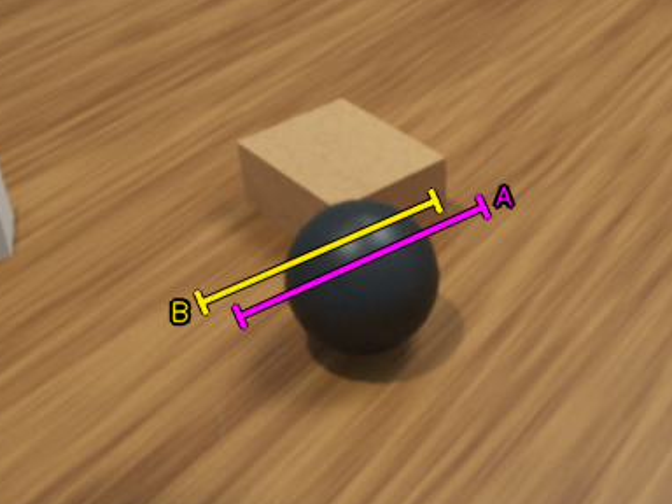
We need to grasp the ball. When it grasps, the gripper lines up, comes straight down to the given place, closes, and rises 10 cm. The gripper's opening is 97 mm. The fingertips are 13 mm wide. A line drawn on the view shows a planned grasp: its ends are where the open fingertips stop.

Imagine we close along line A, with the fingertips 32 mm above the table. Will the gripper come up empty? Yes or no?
No
